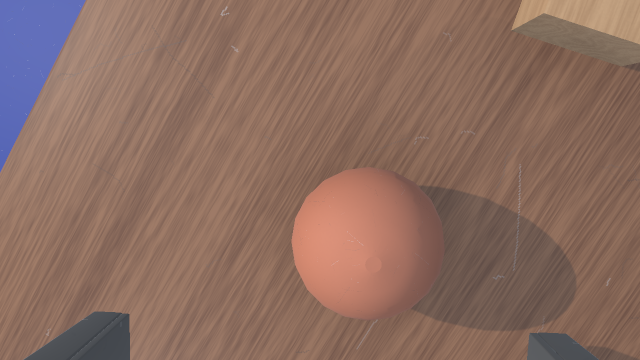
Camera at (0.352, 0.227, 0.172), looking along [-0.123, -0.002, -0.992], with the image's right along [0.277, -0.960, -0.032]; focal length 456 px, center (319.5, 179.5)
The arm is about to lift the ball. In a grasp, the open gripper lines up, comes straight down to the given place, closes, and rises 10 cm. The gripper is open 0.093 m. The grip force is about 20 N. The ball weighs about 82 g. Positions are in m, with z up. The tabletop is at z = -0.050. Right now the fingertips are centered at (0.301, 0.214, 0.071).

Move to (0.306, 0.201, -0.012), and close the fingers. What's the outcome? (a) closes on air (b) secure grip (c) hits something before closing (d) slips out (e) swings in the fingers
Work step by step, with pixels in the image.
Open fingertips: (251, 245) and (476, 255)
Their height above the table: 0.038 m
Way in: clear.
The fingers overlap it by 0.026 m from their tips.
Width at the pads: 0.062 m
Once gripped, the pads press on it about 10° from head-on.
Weight: about 82 g
Center of mass: (367, 241), 0.003 m horizontally from the middle of where it's gripped
The pads can hold that.
Answer: b

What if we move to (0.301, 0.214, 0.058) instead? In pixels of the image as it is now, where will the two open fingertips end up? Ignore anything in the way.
(152, 318) and (505, 335)

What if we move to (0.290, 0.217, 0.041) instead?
(155, 323) and (462, 338)
